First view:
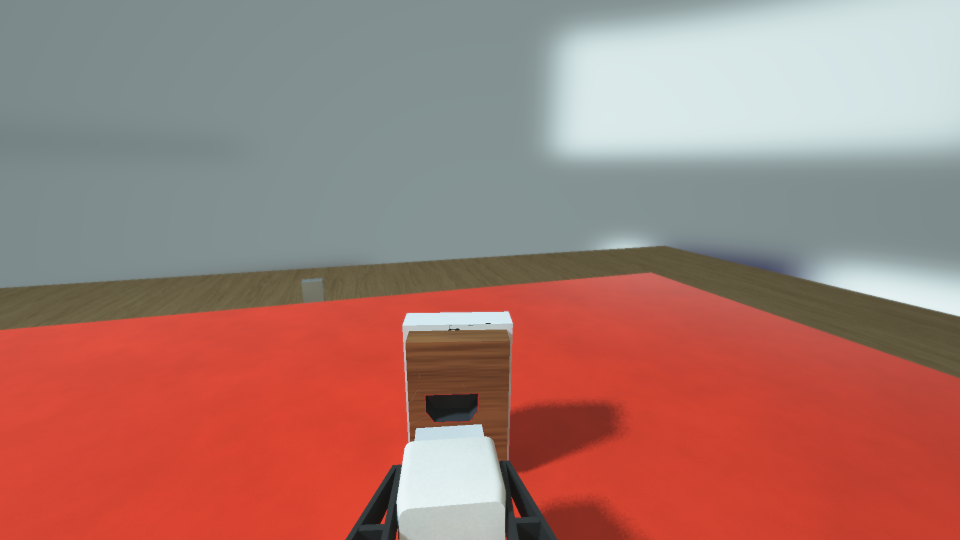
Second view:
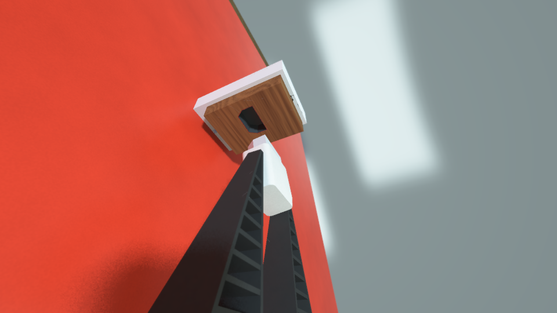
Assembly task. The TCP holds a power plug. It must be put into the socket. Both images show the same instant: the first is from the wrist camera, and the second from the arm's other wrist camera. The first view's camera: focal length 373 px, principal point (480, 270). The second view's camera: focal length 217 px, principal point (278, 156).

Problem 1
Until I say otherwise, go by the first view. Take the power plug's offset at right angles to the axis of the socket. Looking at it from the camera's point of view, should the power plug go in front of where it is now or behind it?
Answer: behind
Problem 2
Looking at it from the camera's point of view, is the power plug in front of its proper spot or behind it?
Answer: front
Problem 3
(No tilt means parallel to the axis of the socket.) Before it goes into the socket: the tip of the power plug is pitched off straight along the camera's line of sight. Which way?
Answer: Away from the lens
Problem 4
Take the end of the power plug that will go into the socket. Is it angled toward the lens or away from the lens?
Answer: Away from the lens
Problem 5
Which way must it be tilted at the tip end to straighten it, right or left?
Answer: right
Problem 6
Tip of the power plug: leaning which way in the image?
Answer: Left
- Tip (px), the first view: (449, 443)
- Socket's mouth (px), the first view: (451, 408)
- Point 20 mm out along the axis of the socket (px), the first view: (451, 437)
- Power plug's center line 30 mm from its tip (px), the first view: (451, 505)
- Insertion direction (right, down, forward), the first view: [-0.06, -0.25, 0.97]
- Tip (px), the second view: (263, 150)
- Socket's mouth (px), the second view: (251, 121)
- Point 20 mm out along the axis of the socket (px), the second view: (249, 138)
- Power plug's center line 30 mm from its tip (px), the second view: (268, 187)
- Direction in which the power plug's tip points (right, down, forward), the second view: [-0.14, -0.71, 0.69]
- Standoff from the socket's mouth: 38.5 mm
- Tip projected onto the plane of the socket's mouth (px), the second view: (265, 116)
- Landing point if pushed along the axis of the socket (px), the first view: (451, 385)
